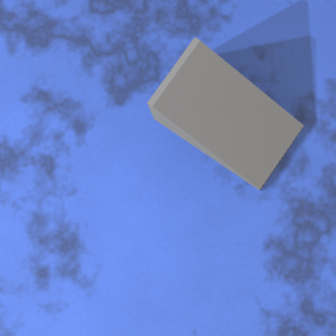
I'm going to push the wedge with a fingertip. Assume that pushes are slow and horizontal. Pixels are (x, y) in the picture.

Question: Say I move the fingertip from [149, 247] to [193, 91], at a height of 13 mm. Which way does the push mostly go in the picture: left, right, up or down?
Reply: up

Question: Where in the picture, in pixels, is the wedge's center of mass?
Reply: [214, 108]

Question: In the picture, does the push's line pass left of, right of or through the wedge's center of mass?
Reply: Left of it

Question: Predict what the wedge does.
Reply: It slides, and turns clockwise by about 30° (seen from above).
